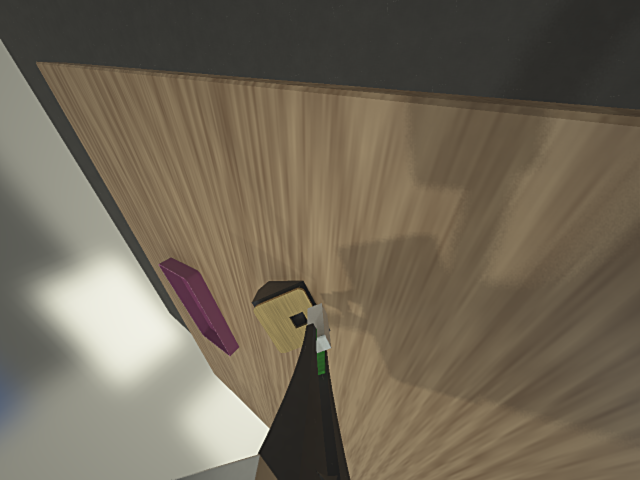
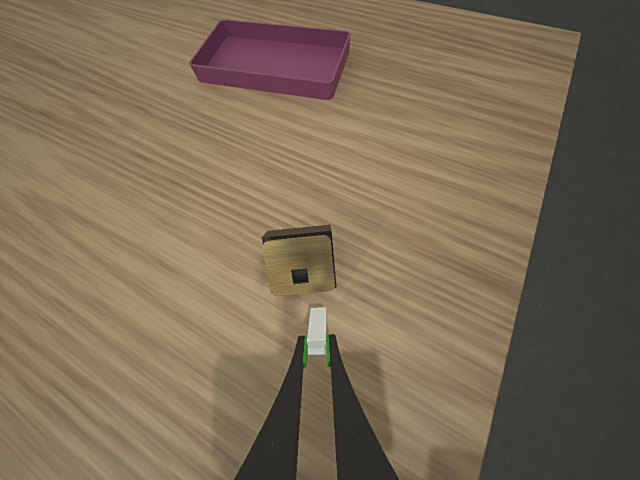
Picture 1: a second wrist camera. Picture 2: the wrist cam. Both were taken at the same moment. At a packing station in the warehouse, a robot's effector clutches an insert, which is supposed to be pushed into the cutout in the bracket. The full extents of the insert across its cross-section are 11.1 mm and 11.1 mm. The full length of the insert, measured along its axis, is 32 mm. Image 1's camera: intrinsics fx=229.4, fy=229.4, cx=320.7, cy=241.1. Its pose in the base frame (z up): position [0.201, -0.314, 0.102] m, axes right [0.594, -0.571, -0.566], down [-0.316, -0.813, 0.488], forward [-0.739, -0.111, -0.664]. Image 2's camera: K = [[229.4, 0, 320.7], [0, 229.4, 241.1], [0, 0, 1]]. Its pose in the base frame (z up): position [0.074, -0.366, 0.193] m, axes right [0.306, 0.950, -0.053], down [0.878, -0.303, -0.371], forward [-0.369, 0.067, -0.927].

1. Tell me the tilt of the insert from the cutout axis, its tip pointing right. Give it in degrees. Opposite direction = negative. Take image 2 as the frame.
2.0

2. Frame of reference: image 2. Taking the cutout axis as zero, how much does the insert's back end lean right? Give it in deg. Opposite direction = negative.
-2.0

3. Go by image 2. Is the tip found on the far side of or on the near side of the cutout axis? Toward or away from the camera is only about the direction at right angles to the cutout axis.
far side

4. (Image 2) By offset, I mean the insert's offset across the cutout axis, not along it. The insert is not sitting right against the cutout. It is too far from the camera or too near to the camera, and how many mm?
Too far from the camera, by 20 mm.

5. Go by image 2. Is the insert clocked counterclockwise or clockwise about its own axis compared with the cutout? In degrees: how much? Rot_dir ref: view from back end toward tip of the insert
clockwise, 3.1°

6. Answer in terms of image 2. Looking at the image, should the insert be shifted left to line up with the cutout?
Yes

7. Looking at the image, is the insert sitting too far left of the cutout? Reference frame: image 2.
No
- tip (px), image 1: (317, 311)
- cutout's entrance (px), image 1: (299, 320)
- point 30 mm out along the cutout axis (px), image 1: (295, 346)
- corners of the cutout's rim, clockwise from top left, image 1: (289, 317), (302, 311), (309, 323), (295, 328)
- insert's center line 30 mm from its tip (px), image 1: (319, 341)
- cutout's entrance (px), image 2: (300, 276)
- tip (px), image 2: (318, 313)
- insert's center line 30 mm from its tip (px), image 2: (316, 344)
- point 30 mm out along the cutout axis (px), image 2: (296, 296)
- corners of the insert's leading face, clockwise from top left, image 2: (310, 307), (326, 307), (326, 320), (311, 320)
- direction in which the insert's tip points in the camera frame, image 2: [0.03, -0.32, 0.95]
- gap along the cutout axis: 1.8 cm
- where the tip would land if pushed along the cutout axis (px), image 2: (318, 300)
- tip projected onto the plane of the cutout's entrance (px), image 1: (317, 298)

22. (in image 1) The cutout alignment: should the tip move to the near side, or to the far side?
far side
